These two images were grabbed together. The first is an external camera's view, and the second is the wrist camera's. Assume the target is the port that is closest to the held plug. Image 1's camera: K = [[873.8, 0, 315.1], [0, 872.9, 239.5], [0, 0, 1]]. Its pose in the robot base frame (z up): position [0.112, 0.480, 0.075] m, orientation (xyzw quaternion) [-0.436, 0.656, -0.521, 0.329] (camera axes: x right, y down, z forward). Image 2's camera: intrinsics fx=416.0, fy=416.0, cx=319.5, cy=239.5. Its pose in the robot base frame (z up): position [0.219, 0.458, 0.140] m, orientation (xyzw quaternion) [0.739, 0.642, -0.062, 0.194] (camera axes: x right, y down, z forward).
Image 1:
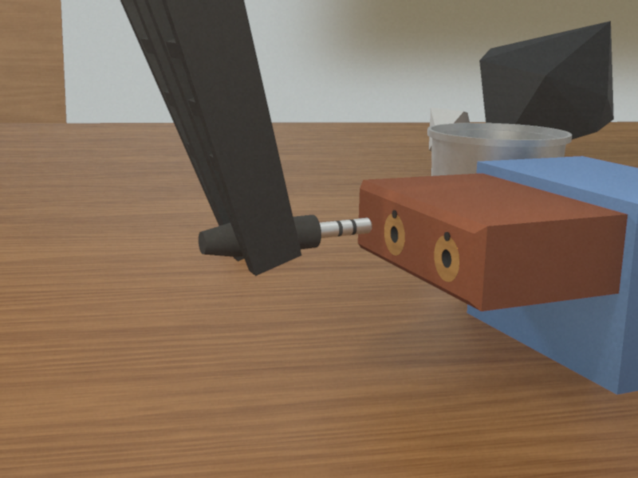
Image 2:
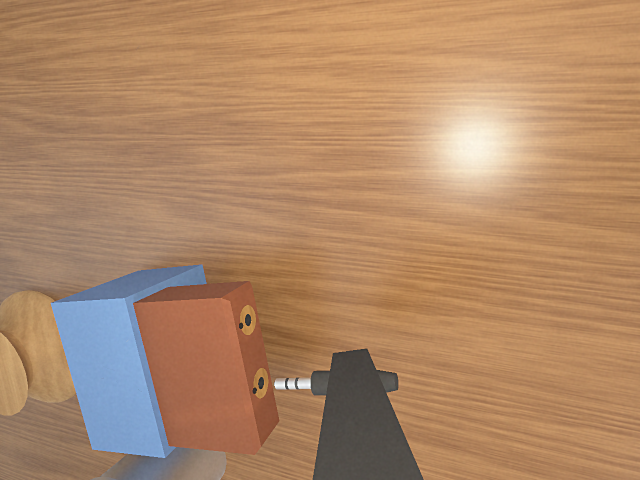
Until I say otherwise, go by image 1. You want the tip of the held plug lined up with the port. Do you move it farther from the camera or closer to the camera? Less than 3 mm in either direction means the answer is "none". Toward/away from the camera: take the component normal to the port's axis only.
none
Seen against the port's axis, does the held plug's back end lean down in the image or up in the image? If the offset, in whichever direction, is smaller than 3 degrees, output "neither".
neither
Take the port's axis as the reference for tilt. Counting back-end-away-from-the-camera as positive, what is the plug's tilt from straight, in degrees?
-2 degrees
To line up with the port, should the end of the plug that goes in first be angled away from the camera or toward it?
toward
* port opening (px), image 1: [394, 234]
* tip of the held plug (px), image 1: [369, 225]
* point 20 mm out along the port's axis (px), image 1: [316, 241]
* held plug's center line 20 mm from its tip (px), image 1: [289, 233]
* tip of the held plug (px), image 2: [275, 383]
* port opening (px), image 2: [261, 382]
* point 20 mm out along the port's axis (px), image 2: [315, 384]
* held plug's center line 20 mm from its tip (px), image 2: [332, 382]
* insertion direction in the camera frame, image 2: [-0.92, 0.10, 0.37]
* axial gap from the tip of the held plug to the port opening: 0.0075 m
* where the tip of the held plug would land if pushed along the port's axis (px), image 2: [255, 383]
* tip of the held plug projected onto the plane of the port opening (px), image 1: [398, 223]
